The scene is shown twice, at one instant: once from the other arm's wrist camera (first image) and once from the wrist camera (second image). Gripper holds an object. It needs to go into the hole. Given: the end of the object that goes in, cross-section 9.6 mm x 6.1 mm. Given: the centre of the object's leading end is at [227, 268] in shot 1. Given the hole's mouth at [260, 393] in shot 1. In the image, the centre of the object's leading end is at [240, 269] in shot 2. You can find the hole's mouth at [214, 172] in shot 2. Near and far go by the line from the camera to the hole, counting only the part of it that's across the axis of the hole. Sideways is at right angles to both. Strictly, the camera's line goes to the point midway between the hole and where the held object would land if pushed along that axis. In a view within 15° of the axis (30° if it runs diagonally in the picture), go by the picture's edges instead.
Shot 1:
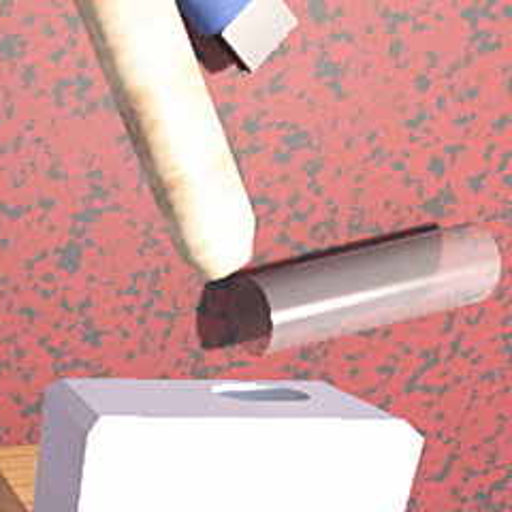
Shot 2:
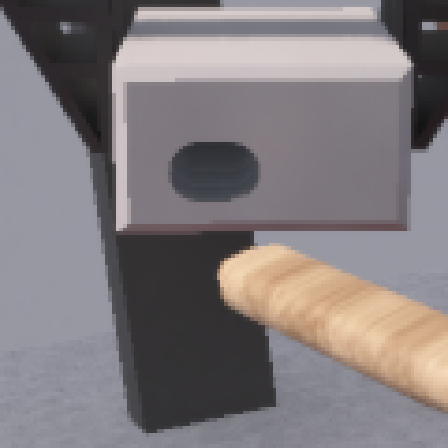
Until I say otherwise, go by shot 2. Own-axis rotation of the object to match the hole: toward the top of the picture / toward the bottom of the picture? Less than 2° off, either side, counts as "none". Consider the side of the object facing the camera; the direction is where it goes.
up
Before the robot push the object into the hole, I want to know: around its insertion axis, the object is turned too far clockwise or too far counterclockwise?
Too far counterclockwise
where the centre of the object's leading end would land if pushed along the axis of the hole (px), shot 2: [239, 238]
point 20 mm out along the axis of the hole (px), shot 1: [295, 215]
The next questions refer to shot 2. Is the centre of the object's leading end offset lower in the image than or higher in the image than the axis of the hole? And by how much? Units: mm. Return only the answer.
8.2 mm lower
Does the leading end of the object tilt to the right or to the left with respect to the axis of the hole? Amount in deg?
30° left
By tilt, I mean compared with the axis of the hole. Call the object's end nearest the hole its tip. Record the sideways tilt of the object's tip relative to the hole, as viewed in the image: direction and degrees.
Left, 30°
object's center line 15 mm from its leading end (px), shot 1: [181, 152]
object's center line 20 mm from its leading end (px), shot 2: [340, 315]
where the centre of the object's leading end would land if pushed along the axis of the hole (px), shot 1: [208, 376]
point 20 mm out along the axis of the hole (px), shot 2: [212, 212]
